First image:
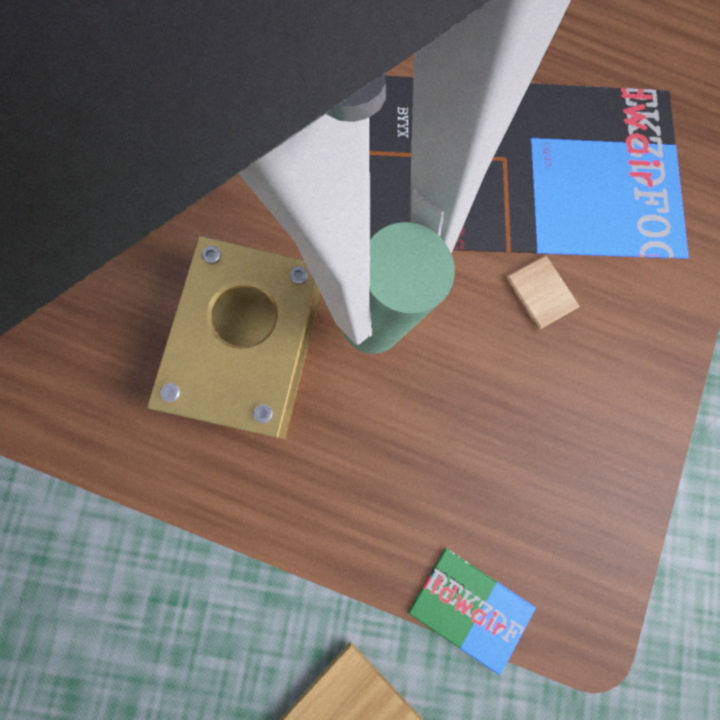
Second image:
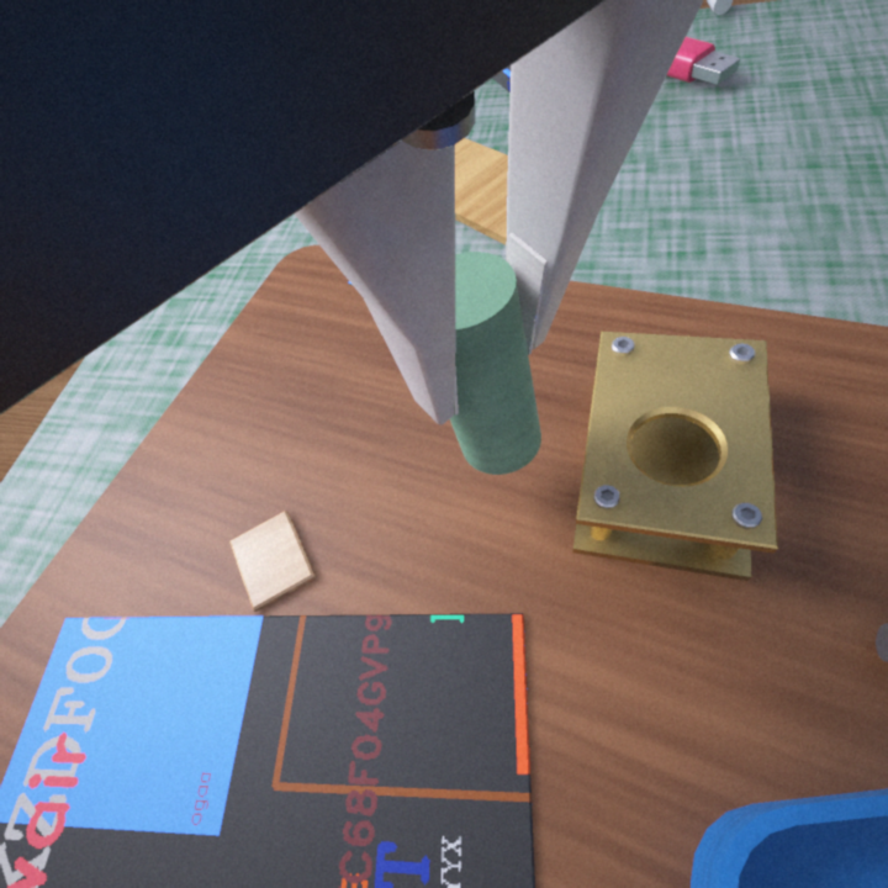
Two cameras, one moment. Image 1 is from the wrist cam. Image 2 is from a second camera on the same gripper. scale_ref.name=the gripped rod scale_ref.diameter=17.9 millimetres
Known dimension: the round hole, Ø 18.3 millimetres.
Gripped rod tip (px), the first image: (371, 322)
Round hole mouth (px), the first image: (242, 314)
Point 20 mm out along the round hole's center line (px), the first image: (225, 290)
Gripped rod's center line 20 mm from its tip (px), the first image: (385, 302)
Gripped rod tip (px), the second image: (501, 440)
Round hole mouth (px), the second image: (675, 445)
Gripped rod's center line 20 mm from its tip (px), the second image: (485, 382)
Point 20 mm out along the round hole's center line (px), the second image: (697, 386)
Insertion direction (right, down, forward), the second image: [0.17, 0.51, 0.84]
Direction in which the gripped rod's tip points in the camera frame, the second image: [0.24, 0.53, 0.81]
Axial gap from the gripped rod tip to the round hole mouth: 2.6 mm
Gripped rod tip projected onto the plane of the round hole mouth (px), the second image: (501, 446)
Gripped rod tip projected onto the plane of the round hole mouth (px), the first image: (371, 325)
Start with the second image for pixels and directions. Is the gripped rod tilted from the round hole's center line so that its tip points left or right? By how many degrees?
4.8° right
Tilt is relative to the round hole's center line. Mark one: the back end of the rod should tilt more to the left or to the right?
right
